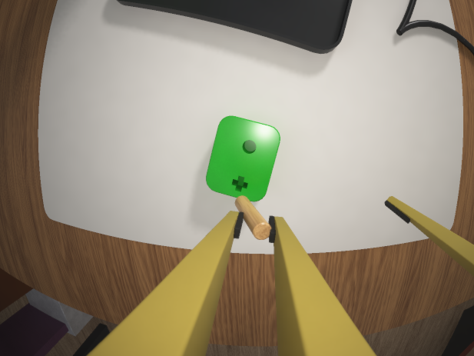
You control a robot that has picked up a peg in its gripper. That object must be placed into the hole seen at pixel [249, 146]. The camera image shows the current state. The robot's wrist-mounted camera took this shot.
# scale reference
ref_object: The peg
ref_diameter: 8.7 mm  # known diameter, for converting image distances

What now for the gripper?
Swing the peg's rear end 17 deg to the left, pivoting on its tip. Shift the peg 3.6 mm to the right and 32.1 mm toward the top of the picture. Then slide it straight in.

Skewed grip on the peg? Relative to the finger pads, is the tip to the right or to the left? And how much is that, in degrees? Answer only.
17 deg left

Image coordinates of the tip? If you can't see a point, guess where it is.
(241, 202)

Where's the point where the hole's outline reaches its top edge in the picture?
(249, 140)

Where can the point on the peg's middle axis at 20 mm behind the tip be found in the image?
(249, 213)

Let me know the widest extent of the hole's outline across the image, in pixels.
14

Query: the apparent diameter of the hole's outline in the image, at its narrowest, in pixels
14

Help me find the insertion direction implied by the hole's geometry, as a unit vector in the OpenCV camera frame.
[-0.02, -0.01, 1.00]

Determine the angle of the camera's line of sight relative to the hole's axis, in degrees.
5

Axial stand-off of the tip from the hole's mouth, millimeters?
Can't tell exactly from nearly end-on: probably 13 to 31 mm. A side view would help.

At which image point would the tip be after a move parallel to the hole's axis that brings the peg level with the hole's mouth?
(244, 193)
